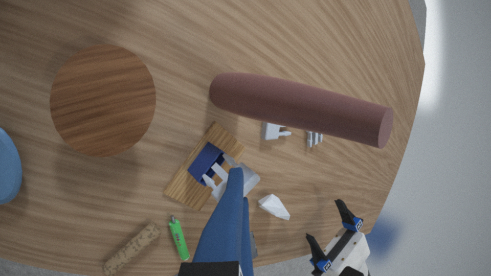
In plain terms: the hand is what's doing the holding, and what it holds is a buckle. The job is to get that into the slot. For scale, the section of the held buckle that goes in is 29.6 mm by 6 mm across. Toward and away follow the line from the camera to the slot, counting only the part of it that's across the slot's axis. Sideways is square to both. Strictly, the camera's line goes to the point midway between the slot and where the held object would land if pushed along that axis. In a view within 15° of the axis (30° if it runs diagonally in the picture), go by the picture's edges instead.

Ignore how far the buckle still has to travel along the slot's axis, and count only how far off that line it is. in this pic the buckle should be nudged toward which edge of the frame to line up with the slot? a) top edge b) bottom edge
b
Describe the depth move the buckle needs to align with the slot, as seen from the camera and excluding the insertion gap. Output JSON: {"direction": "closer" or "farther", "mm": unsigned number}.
{"direction": "farther", "mm": 2.7}
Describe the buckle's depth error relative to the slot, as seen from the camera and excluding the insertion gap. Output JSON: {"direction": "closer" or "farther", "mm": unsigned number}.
{"direction": "closer", "mm": 2.7}
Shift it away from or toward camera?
Away
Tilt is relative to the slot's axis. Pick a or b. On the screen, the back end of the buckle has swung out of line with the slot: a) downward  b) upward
a
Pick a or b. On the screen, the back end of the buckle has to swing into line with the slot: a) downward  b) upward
b
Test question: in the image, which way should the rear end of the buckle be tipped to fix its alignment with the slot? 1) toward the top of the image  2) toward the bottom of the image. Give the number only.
1
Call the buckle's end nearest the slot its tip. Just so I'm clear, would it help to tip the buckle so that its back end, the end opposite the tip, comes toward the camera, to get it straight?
Yes
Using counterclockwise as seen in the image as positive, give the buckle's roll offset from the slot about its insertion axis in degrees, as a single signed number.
-7
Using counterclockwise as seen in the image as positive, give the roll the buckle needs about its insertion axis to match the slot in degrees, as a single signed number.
7
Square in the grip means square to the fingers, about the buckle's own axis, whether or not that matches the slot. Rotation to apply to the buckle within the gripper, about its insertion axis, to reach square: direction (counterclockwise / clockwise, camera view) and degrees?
clockwise, 30°
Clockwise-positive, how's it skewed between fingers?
-30°
